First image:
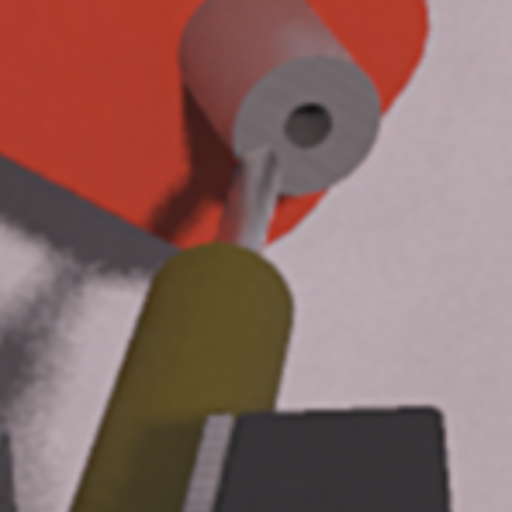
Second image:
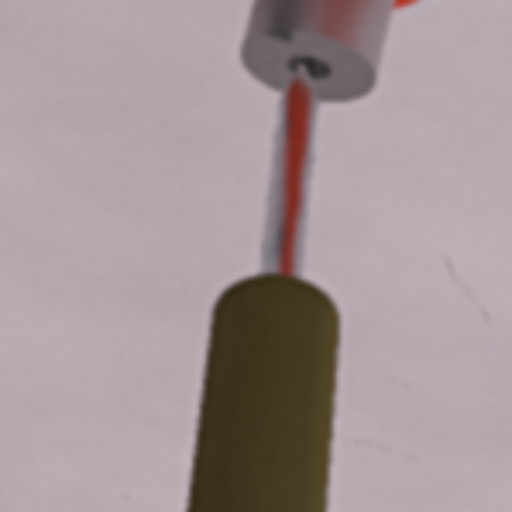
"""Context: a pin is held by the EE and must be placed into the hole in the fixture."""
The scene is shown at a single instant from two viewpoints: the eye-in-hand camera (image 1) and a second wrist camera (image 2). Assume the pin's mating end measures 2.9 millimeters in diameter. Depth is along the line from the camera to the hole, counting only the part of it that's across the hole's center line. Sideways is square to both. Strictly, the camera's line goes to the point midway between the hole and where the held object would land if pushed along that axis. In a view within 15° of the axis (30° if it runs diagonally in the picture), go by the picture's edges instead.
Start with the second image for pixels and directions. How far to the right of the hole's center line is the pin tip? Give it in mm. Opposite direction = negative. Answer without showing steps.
-0.5
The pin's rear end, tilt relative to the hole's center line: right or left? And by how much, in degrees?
right, 4.9 degrees
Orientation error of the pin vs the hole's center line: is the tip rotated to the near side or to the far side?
far side
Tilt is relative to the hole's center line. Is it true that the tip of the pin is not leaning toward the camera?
Yes
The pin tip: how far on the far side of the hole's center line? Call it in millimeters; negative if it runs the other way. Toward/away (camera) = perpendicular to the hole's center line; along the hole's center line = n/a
-3.6
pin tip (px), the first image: [265, 148]
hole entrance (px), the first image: [308, 126]
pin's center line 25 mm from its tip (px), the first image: [223, 297]
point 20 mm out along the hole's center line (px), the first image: [412, 265]
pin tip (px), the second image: [301, 67]
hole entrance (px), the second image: [308, 67]
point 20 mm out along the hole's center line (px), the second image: [250, 306]
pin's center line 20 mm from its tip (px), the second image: [283, 249]
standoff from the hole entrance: 2.1 mm
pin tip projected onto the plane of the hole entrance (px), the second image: [307, 43]
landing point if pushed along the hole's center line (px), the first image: [256, 135]
